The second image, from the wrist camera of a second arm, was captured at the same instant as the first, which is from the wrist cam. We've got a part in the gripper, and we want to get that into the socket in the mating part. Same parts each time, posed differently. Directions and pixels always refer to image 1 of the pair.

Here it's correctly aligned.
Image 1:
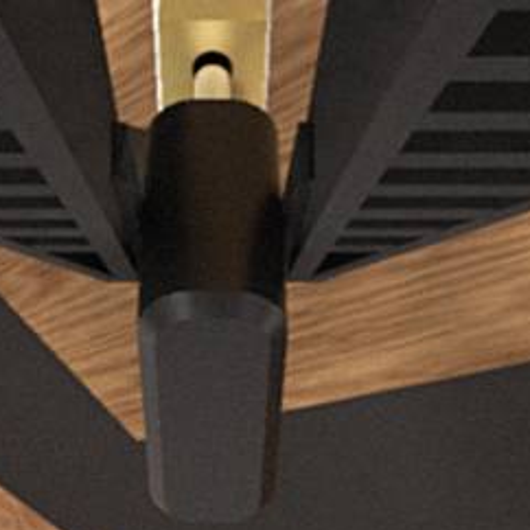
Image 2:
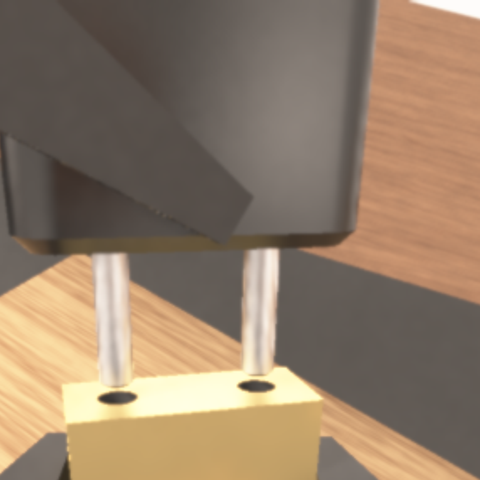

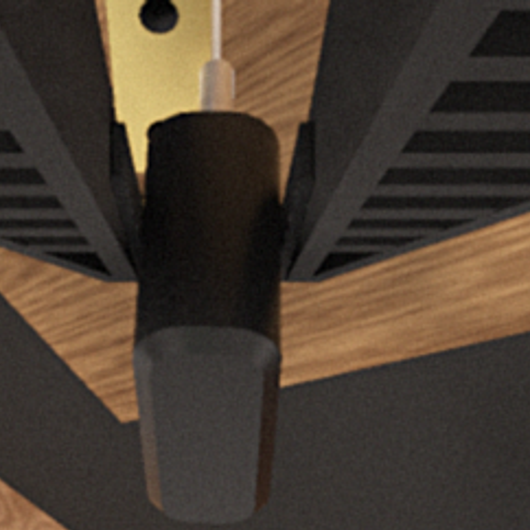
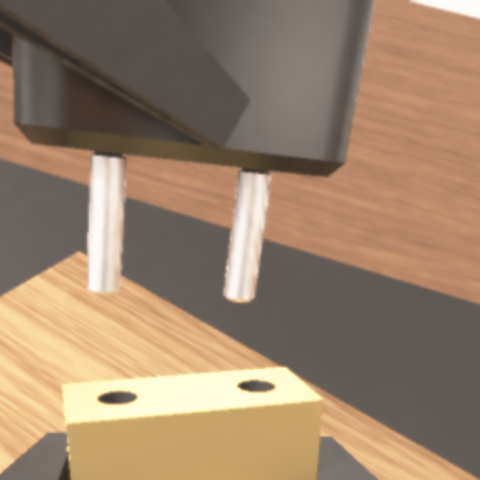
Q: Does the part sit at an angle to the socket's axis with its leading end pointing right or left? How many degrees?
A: 1° right

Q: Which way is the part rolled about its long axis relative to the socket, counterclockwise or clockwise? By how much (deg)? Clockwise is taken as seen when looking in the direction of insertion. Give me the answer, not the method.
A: 0°

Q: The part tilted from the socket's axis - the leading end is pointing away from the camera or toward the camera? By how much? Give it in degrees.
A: 6° toward
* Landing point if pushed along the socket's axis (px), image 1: [216, 76]
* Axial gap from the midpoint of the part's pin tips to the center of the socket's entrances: 11 mm

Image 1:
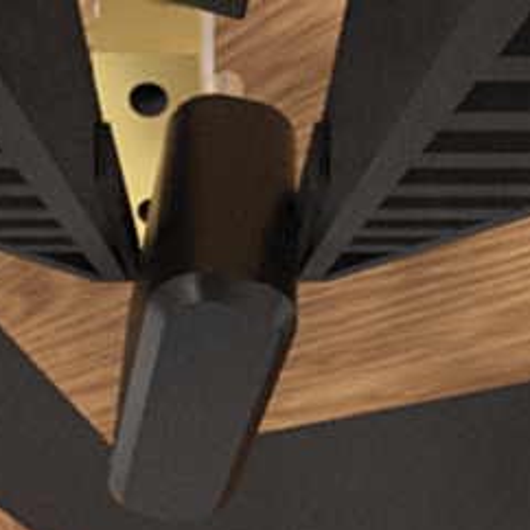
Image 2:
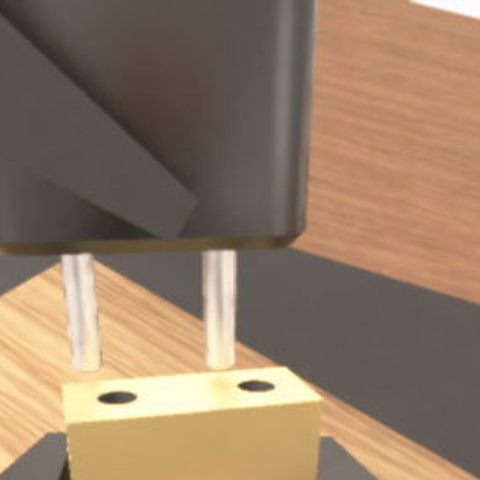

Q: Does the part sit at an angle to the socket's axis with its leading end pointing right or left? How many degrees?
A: 2° right

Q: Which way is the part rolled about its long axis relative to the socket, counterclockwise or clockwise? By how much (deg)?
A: 12° clockwise

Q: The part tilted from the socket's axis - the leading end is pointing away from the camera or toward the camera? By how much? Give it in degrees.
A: 2° away
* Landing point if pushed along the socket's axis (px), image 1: [211, 140]
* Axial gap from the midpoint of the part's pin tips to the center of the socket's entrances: 1 mm
